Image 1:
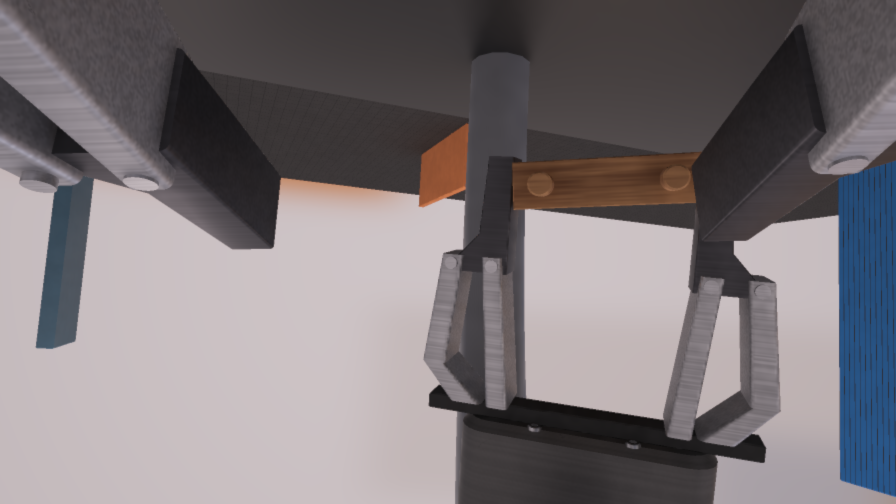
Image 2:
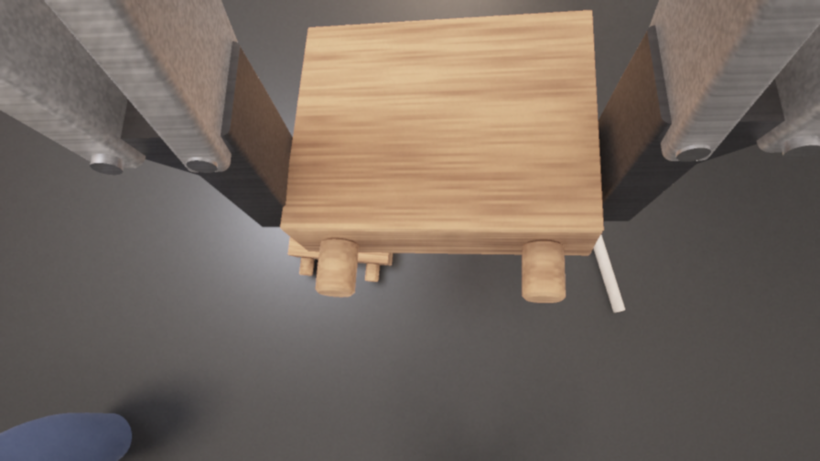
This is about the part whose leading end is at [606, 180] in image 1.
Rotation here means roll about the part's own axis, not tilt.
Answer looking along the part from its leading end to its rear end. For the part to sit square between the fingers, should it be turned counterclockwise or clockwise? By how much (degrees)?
6° clockwise
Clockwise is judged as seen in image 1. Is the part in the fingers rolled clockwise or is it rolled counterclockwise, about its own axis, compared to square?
counterclockwise
